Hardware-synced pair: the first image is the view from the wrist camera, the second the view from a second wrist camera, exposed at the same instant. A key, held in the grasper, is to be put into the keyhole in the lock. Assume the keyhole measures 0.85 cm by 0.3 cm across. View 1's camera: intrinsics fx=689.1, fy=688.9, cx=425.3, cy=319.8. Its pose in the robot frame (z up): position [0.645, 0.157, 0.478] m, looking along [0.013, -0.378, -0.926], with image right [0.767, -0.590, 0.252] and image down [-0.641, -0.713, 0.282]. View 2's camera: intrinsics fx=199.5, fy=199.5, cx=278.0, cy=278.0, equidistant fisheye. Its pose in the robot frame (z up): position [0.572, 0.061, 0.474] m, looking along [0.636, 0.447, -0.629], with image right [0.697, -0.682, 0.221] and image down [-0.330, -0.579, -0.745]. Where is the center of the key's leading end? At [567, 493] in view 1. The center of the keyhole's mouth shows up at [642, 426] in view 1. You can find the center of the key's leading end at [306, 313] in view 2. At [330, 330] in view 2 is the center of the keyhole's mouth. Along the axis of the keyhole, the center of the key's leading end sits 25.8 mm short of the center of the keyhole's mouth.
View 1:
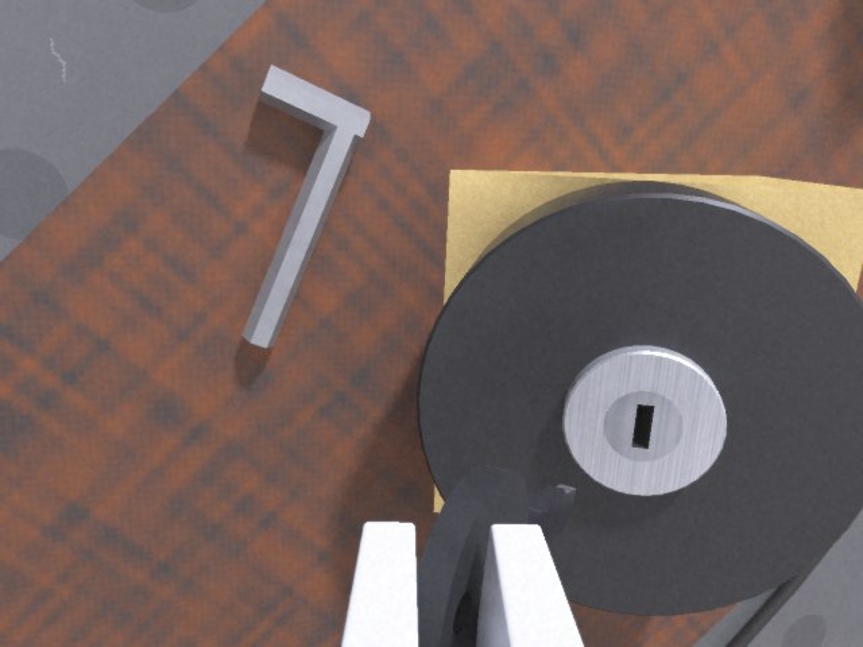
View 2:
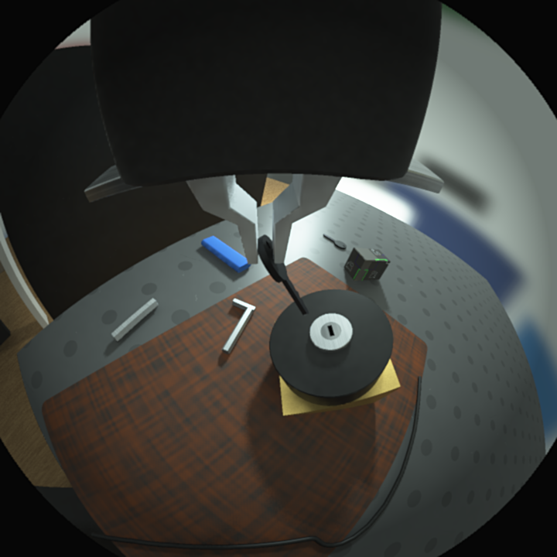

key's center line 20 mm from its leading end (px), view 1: [526, 531]
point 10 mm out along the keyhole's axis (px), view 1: [648, 451]
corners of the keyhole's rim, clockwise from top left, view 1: [637, 403], [654, 405], [648, 449], [631, 446]
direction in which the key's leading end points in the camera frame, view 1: [0.44, -0.01, 0.90]
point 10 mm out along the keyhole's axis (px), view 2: [330, 322]
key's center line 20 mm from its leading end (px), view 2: [290, 286]
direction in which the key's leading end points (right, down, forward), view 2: [0.49, 0.77, 0.42]
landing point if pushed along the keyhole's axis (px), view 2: [311, 336]
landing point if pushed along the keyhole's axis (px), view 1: [568, 423]

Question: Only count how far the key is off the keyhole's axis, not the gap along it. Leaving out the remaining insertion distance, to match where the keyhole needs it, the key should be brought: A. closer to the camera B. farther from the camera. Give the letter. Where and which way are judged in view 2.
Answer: B

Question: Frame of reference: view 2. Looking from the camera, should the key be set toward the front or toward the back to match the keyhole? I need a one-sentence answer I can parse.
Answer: It should be set toward the back.

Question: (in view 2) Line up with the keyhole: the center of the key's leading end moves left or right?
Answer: right

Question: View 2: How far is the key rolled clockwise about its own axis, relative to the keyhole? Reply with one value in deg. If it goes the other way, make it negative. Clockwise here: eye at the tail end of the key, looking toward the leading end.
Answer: 2

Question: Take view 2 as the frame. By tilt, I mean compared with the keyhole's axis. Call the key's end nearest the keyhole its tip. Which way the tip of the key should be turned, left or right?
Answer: It should be turned to the left.

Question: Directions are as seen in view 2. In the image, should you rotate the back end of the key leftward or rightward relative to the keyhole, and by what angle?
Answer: Rightward, 16°

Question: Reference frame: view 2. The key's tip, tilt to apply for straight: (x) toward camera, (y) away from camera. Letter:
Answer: y
